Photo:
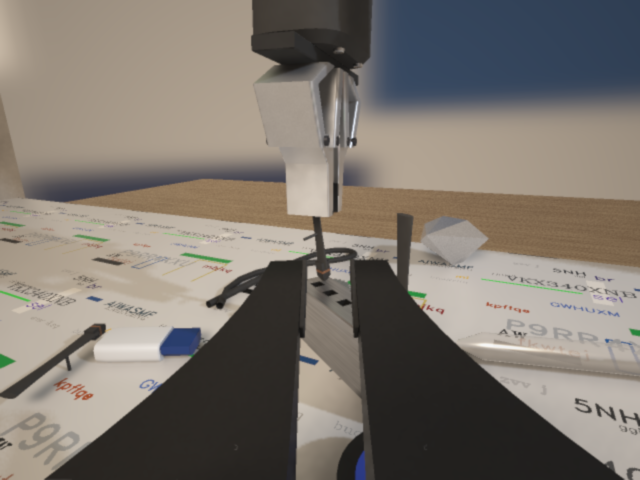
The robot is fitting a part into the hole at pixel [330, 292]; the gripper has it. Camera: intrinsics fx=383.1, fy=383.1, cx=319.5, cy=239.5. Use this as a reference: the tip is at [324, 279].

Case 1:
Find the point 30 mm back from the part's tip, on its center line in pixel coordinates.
[318, 232]
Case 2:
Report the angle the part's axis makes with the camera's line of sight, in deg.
62°
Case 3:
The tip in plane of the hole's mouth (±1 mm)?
yes
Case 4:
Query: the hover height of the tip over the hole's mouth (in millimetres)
0.3 mm
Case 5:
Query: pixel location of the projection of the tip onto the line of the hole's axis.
[330, 292]
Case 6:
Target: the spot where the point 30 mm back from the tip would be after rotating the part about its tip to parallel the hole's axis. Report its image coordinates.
[323, 229]
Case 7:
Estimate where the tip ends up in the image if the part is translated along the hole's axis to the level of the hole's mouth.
[324, 280]
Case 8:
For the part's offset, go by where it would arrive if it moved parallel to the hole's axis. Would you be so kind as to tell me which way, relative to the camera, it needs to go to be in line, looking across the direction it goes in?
Toward the camera
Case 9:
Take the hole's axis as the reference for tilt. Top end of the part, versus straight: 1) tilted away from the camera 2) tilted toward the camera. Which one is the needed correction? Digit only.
1
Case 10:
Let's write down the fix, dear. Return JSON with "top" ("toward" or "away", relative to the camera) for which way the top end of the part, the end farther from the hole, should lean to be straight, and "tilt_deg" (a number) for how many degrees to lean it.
{"top": "away", "tilt_deg": 6}
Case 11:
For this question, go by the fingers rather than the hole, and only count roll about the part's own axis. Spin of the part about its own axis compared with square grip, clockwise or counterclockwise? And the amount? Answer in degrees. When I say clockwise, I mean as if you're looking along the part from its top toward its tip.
Hard to tell from this view: somewhere between 59° clockwise and 12° clockwise. A closer look or another angle would help.
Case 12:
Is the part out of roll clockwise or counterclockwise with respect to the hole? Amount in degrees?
Can't tell exactly from this view: probably between 28° clockwise and 20° counterclockwise. A closer look or another angle would help.
